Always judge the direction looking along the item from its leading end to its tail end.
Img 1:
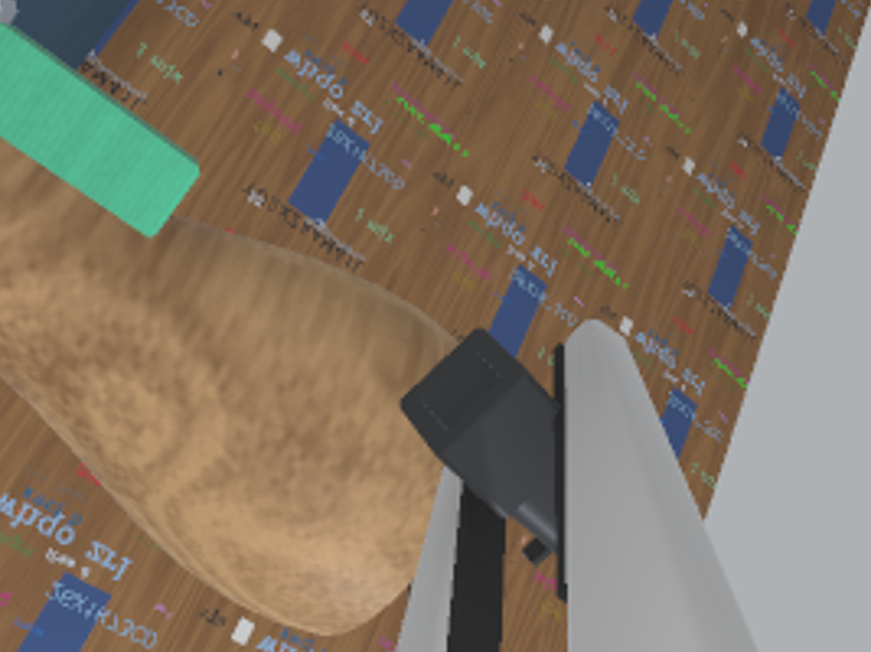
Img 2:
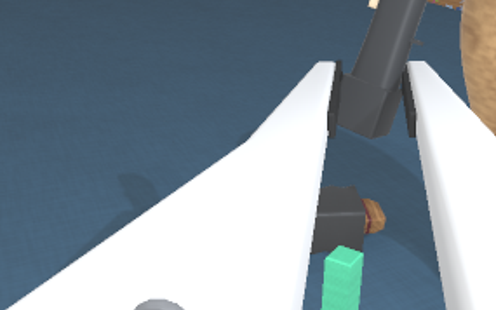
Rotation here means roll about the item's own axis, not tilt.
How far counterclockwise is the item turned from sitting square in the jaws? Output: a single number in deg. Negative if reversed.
23
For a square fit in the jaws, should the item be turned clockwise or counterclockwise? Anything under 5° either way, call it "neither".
Clockwise
